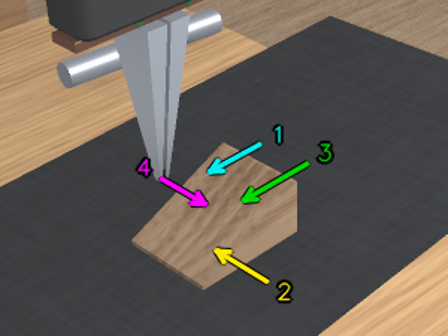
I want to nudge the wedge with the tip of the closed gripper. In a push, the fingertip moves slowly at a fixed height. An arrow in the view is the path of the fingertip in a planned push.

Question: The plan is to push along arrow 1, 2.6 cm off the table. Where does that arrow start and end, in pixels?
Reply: From (259, 144) to (210, 171)

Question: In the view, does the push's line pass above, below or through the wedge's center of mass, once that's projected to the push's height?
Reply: Above it

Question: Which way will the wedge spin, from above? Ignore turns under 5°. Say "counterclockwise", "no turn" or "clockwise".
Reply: counterclockwise
